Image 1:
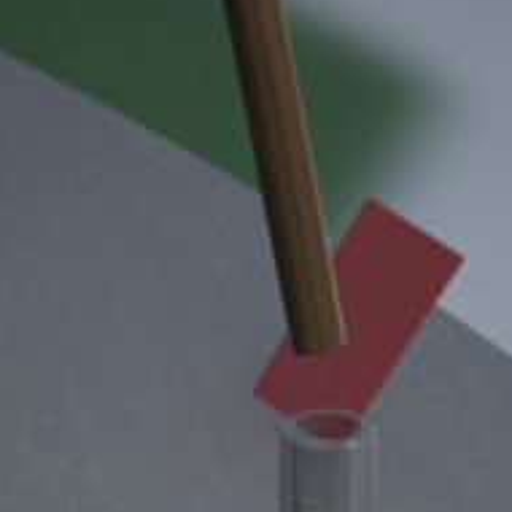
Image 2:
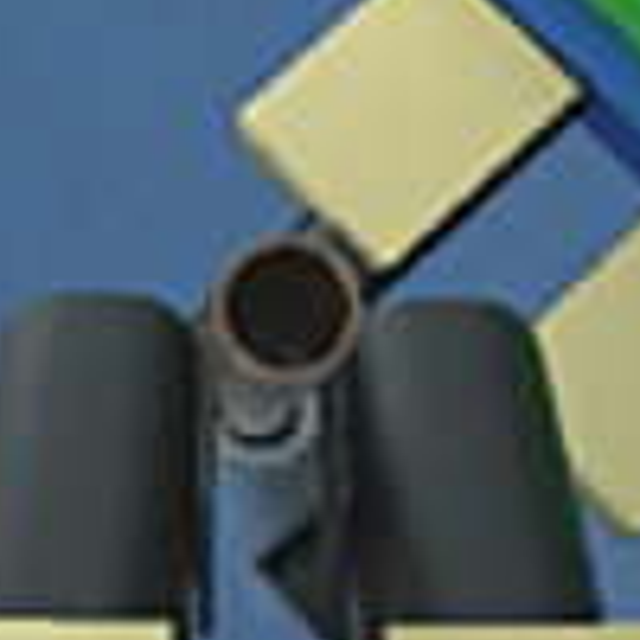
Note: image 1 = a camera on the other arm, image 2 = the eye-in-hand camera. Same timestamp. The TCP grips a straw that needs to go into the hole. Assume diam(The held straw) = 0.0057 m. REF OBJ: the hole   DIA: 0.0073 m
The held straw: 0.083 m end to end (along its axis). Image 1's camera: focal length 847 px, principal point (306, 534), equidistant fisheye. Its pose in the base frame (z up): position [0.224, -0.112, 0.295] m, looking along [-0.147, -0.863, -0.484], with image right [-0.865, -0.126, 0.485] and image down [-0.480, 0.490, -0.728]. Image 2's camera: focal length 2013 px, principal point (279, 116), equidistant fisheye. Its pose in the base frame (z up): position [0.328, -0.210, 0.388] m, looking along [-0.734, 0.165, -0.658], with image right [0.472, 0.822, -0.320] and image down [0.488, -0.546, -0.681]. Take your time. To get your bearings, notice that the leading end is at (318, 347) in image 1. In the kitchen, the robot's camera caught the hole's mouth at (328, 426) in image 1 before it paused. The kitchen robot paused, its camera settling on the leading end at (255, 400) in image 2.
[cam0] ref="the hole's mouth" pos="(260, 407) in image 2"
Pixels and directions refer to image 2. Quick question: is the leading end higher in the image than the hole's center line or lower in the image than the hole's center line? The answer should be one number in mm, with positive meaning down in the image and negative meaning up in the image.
1.4
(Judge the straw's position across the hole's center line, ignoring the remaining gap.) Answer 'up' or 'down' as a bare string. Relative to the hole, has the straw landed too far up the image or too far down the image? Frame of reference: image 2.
down
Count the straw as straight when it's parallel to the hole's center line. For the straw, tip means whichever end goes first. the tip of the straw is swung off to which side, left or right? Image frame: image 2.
left
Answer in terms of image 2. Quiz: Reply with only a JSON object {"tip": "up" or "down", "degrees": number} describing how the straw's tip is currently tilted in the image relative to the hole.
{"tip": "up", "degrees": 11}
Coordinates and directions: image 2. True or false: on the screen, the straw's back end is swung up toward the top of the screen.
False
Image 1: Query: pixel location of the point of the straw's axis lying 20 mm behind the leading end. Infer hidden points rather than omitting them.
(282, 160)
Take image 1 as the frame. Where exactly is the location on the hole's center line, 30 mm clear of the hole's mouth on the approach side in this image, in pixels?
(330, 144)
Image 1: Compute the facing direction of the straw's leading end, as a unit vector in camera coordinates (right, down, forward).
[0.18, 0.88, 0.43]
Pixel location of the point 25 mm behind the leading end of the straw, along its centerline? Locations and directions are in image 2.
(261, 384)
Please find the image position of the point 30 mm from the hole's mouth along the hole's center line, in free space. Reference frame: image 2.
(239, 312)
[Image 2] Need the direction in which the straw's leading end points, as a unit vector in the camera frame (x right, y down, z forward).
[-0.03, 0.18, 0.98]
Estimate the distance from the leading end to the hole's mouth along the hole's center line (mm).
8.6
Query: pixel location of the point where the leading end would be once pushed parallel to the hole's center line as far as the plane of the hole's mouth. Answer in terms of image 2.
(260, 423)
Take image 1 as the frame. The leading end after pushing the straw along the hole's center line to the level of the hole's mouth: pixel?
(318, 422)
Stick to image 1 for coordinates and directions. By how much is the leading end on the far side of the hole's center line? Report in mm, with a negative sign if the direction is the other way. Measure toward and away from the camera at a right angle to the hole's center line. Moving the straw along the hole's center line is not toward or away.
0.9
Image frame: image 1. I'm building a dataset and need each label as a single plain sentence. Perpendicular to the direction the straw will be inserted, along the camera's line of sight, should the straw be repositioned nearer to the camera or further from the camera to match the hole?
It should be repositioned nearer to the camera.
